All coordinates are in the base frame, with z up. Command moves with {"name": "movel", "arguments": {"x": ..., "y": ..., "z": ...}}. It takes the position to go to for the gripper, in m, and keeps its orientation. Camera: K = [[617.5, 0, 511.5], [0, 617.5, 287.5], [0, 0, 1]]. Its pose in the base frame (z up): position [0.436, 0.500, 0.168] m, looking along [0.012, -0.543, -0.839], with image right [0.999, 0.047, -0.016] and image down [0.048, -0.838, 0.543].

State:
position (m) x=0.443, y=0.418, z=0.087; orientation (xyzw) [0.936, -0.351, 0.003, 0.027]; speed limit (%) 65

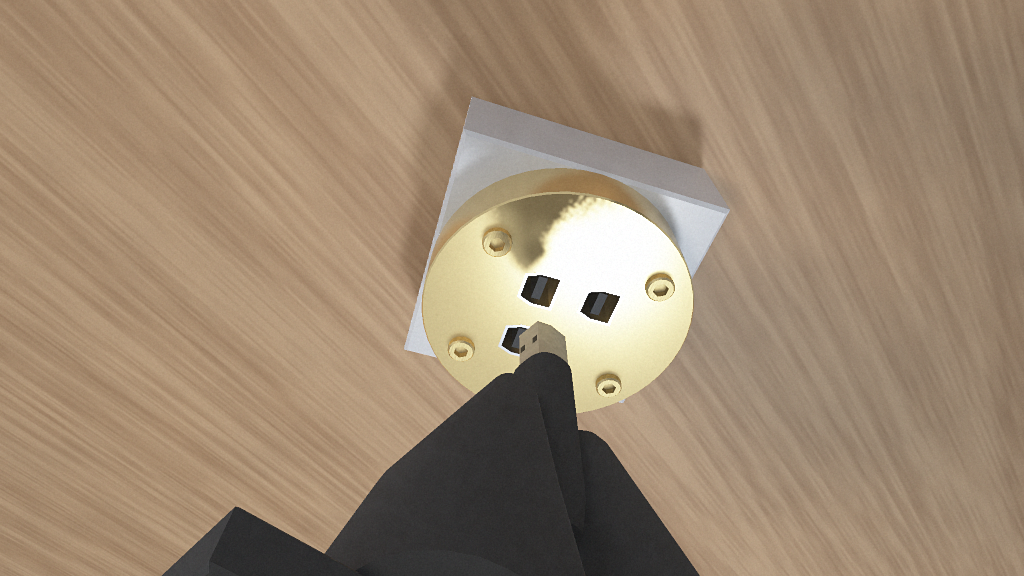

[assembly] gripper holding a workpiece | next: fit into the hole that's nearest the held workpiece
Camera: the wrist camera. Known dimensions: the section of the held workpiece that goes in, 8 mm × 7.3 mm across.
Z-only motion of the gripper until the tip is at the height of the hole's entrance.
{"name": "movel", "arguments": {"x": 0.443, "y": 0.418, "z": 0.068}}

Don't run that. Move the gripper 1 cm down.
{"name": "movel", "arguments": {"x": 0.443, "y": 0.418, "z": 0.077}}

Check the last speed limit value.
65%
